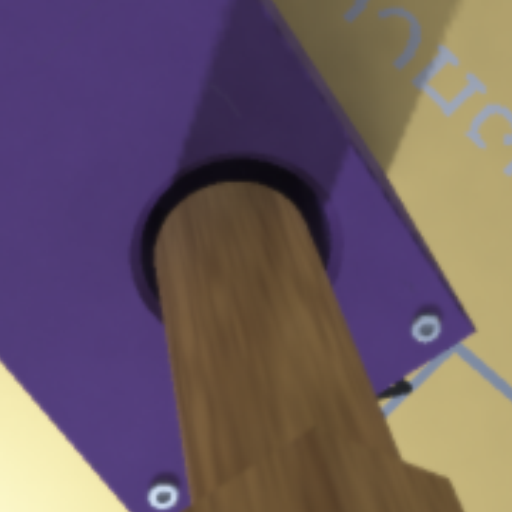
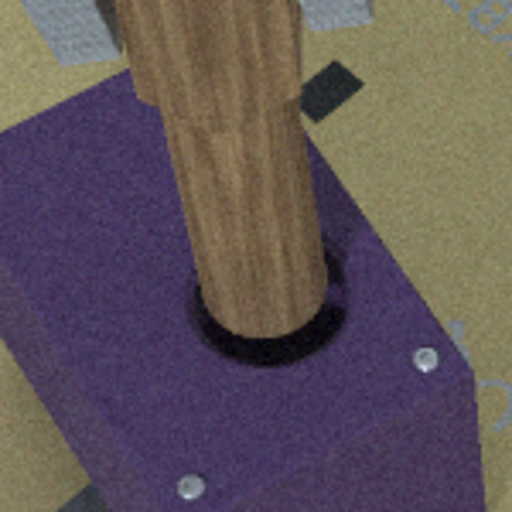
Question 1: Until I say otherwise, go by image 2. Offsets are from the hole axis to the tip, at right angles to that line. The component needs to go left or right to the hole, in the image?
Right
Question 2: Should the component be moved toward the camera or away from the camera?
toward the camera
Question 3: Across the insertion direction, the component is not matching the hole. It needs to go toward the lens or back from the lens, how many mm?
Toward the lens, 1 mm.
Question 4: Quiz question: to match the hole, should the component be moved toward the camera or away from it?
Toward it
